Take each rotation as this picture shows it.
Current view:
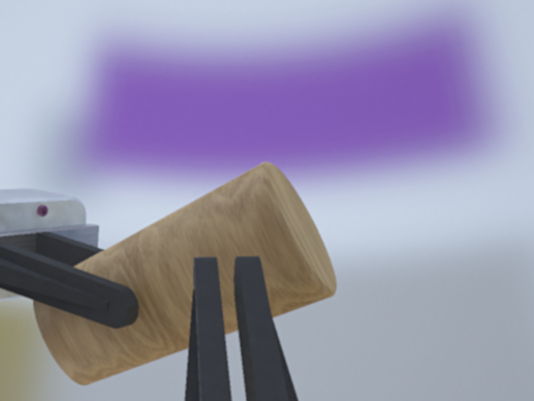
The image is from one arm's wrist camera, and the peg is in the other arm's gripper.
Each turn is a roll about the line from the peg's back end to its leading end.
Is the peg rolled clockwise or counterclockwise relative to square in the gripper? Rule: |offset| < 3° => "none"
counterclockwise
